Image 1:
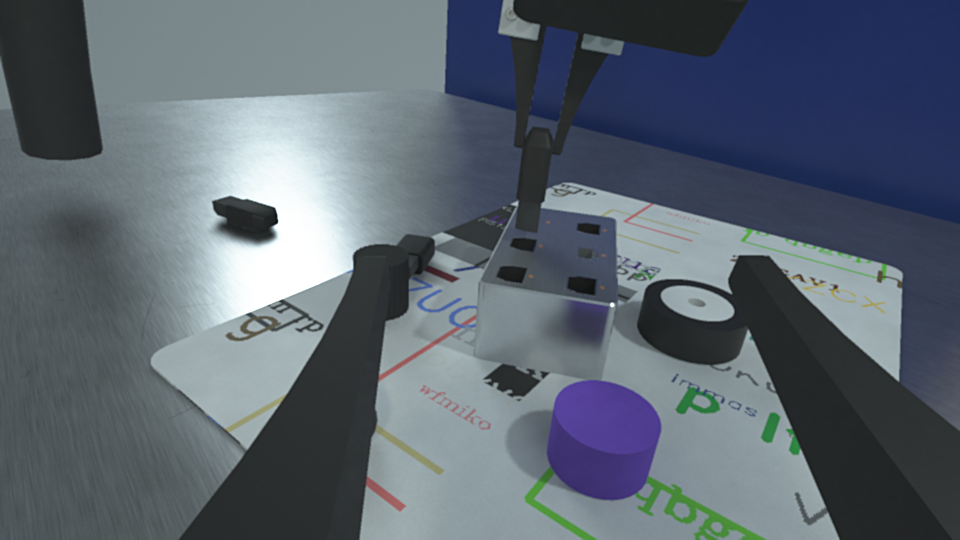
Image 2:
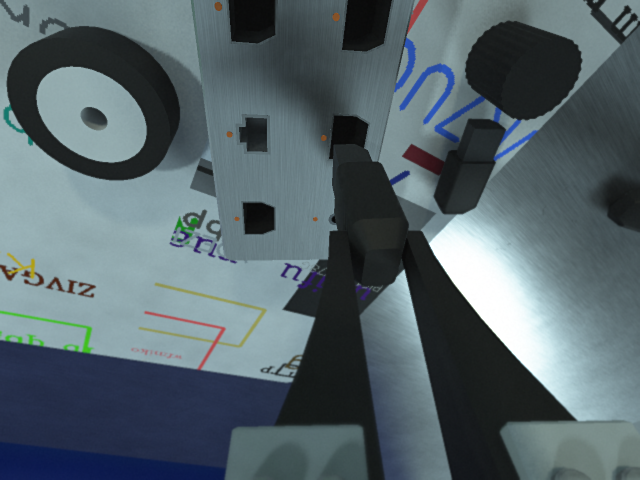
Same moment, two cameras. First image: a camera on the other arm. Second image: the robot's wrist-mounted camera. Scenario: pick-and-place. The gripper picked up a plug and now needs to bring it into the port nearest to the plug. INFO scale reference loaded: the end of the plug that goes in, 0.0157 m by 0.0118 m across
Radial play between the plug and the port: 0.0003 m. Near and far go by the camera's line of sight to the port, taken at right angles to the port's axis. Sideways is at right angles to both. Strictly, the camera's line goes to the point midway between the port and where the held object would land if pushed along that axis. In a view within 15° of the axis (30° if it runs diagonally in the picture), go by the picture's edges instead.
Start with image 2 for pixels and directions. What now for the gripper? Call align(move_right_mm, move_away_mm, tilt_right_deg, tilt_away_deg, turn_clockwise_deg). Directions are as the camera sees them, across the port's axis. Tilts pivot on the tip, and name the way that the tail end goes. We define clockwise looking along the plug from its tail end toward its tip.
align(2.9, -5.3, 1, 0, 4)
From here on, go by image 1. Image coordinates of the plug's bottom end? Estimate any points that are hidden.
[526, 226]
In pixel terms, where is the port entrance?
[523, 243]
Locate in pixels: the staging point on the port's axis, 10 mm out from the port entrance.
[525, 226]
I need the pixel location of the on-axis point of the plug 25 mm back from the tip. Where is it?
[533, 180]
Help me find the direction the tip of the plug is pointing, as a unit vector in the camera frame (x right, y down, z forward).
[-0.09, 0.89, 0.45]
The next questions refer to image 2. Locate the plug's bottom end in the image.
[349, 164]
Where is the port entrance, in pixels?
[348, 138]
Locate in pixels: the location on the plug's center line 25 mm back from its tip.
[362, 206]
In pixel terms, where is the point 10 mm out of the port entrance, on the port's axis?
[353, 151]
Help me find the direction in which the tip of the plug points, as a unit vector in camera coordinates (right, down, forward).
[-0.09, -0.66, 0.74]
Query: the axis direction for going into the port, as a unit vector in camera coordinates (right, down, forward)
[-0.11, -0.66, 0.74]
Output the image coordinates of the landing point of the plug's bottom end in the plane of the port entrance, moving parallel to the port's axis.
[345, 154]
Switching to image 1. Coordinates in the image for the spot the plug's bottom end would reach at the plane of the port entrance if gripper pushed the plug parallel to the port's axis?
[525, 239]
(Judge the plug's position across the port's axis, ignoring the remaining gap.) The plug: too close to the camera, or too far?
Too far
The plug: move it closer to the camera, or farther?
Closer
